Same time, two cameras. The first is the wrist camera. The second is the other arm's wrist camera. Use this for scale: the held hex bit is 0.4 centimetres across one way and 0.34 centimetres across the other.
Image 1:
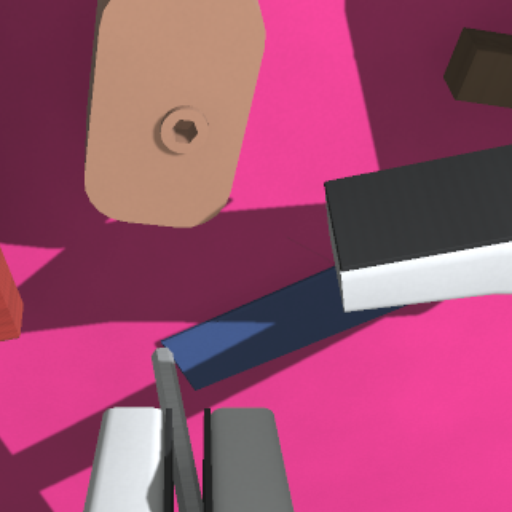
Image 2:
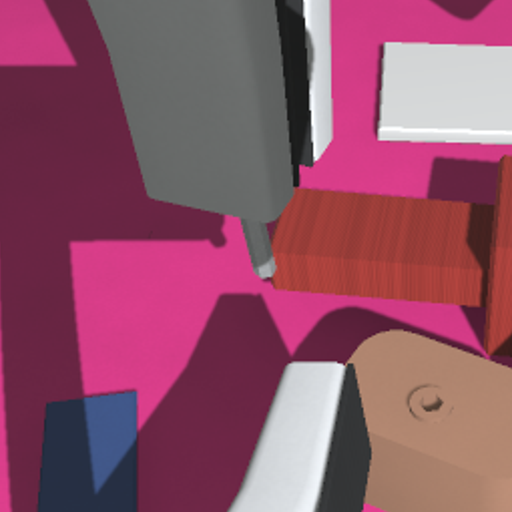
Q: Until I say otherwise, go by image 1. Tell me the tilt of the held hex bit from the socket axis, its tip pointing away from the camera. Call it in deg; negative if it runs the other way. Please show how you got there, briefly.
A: Tip at (161, 354)
30 mm back along its center line: (185, 480)
If it were straight, that would be at (168, 479)
The difference has a component of 2.5 px away from the camera
At about 4.07 px/mm, that's 2.5 / 4.07 = 0.6 mm
Its tail end leans asin(0.6 / 30) = 1° that way, so its tip points towards the camera
Answer: -1
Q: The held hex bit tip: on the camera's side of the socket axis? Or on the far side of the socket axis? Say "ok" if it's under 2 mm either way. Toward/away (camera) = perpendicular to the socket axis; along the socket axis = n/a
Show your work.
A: Image 1: tip at (161, 354), socket at (184, 131)
Image 2: tip at (265, 271), socket at (431, 402)
Let g be the gap along the axis, d the offset away from image 1's camera, and s the offset to the right in image 1
s ≈ -6.8 mm
In image 1 it looks 37.2 mm out along the axis: 0.48 g + 0.88 d + 0.04 s = 37.2
In image 2 it looks 23.0 mm out along the axis: 0.65 g + 0.17 d - 0.74 s = 23.0
Solving: g = 19.3 mm, d = 32.1 mm
Answer: Far side
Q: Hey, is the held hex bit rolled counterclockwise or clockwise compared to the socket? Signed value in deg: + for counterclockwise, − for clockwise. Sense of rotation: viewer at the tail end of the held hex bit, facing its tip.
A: +10
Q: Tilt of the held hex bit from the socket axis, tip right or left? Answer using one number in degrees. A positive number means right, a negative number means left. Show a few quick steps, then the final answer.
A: Tip at (161, 354)
30 mm back along its center line: (185, 480)
If it were straight, that would be at (168, 479)
The difference has a component of 17.4 px right
At about 6.27 px/mm, that's 17.4 / 6.27 = 2.8 mm
Its tail end leans asin(2.8 / 30) = 5° that way, so its tip points left
Answer: -5
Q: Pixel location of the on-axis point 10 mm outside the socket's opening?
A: (187, 163)
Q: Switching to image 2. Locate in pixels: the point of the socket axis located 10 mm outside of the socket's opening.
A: (431, 366)
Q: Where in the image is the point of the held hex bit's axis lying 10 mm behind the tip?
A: (255, 230)
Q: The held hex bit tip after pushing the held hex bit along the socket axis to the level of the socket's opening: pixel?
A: (277, 346)
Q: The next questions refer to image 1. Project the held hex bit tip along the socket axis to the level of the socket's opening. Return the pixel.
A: (158, 287)
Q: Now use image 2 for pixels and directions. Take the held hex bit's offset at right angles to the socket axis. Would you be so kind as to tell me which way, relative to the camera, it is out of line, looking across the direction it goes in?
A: Away from the camera
